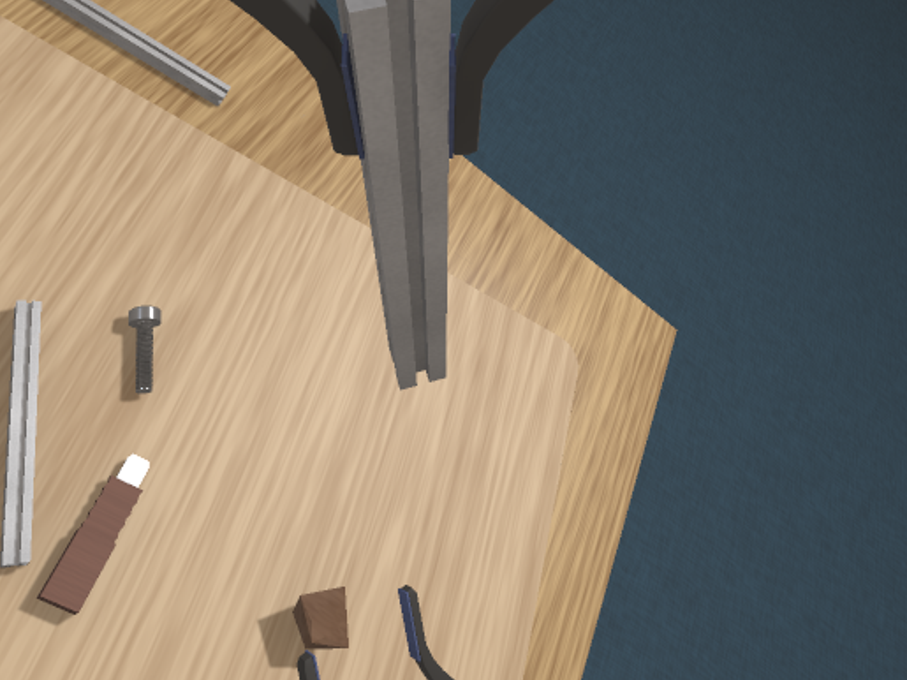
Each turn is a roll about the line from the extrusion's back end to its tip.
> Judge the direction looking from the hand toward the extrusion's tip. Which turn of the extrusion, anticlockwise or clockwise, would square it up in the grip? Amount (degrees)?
15° clockwise
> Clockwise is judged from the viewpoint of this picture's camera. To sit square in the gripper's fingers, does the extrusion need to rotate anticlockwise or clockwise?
Clockwise
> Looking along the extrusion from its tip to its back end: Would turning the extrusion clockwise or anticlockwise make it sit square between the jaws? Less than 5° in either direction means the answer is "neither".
Anticlockwise
